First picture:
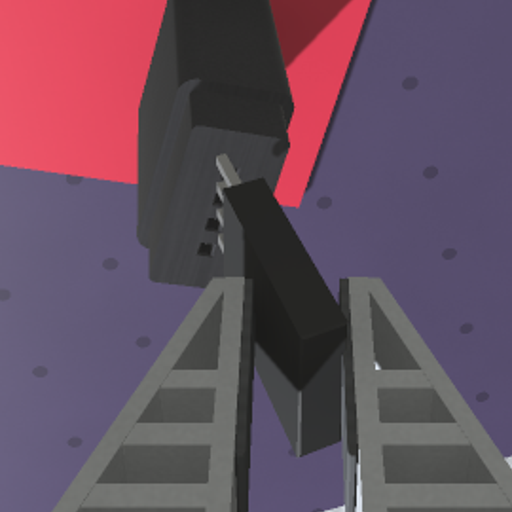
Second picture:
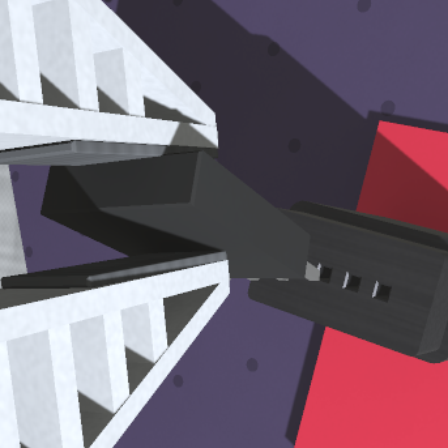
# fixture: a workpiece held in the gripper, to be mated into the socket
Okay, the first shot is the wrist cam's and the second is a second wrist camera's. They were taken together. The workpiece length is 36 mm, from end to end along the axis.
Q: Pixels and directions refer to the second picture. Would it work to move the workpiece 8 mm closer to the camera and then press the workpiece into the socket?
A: Not yet. Swing the workpiece's tail end 16° down in the image and 3° farther from the camera, pivoting on its tip. Turn it 16° clockwise, as seen from its tail end. Then make that move, and slide it straight in.
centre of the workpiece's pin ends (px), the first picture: (221, 198)
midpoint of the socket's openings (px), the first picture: (218, 212)
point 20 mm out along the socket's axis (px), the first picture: (227, 306)
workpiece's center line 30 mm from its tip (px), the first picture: (301, 353)
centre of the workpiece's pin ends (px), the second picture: (269, 275)
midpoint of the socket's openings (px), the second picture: (337, 277)
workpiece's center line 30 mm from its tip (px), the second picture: (150, 204)
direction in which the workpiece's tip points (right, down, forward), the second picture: [0.45, 0.24, 0.86]
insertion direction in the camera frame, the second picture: [0.52, -0.03, 0.85]
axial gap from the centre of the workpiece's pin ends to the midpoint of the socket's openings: 7 mm
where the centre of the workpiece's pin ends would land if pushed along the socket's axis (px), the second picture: (292, 275)
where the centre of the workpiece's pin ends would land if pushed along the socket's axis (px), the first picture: (218, 170)

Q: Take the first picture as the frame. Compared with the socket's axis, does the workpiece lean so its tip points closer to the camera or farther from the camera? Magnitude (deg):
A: closer, 4°
